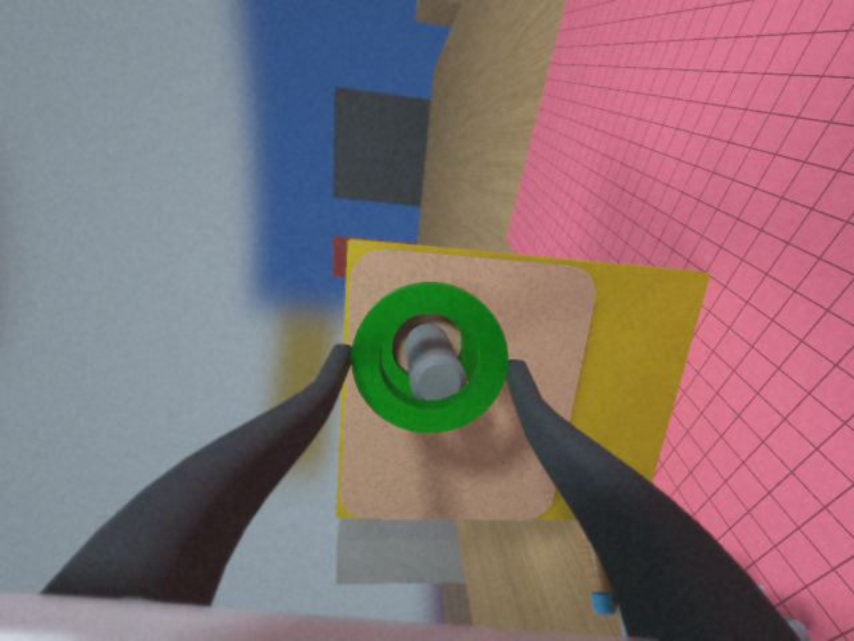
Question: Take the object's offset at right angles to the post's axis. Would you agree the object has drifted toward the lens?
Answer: Yes
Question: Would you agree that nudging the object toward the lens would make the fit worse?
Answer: Yes
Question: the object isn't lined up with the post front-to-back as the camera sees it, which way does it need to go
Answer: back, away from the camera
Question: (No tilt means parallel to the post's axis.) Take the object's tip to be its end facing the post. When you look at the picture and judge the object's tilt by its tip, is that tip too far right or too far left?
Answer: The tip is too far right.
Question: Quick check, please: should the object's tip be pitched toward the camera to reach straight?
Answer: Yes
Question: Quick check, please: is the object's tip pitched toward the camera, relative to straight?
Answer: No
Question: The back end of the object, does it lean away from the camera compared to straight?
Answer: No
